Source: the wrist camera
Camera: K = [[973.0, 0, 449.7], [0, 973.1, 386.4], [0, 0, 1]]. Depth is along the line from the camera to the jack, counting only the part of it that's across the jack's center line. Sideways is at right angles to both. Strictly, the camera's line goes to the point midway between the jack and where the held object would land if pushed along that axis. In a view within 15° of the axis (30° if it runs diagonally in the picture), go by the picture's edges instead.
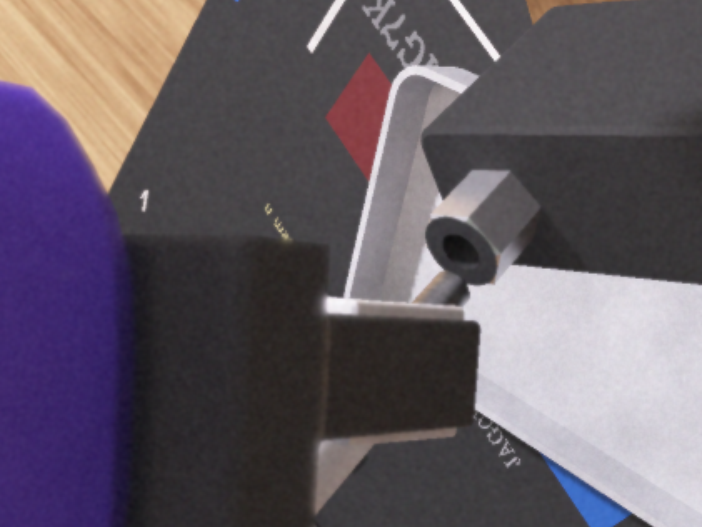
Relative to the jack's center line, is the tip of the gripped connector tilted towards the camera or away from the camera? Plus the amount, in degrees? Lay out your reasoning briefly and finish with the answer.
If it were straight, the gripped connector would be seen about 54° from end-on
It's seen about 54° from end-on
Its back end leans 54 - 54 = 0°
So: 0°
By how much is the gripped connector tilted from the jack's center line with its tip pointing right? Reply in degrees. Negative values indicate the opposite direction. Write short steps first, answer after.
Tip at (456, 283)
10 mm back along its center line: (414, 331)
If it were straight, that would be at (414, 331)
The difference has a component of 0.0 px right
At about 7.77 px/mm, that's 0.0 / 7.77 = 0.0 mm
Its back end leans asin(0.0 / 10) = 0° that way
So: 0
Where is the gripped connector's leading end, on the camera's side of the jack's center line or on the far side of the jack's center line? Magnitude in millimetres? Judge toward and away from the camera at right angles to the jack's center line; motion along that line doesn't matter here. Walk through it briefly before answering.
Tip at (456, 283), jack at (460, 251)
Gap along the axis ≈ 3.2 mm
Pushed straight in, it lands at (468, 269)
Its miss has a component of 7.6 px away from the camera
Scale that way ≈ 4.48 px/mm
Offset = 7.6 / 4.48 = 1.7 mm
So: Far side, 1.7 mm
